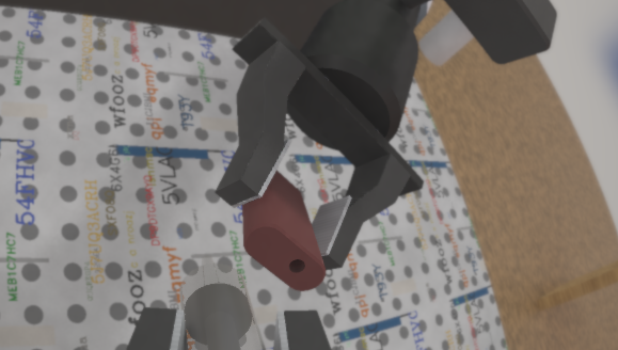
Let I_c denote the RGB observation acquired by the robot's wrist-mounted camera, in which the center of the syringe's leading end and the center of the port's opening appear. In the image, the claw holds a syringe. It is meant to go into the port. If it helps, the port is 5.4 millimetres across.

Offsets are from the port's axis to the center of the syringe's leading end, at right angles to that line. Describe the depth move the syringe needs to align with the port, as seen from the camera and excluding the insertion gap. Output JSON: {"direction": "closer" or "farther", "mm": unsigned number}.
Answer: {"direction": "farther", "mm": 6.5}
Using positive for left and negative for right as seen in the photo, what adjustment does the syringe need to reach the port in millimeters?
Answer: -29.1 mm
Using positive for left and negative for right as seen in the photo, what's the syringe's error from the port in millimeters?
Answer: +29.1 mm
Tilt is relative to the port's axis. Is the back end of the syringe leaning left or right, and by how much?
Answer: Right, 9°
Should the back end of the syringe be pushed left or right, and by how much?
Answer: Left, 9°
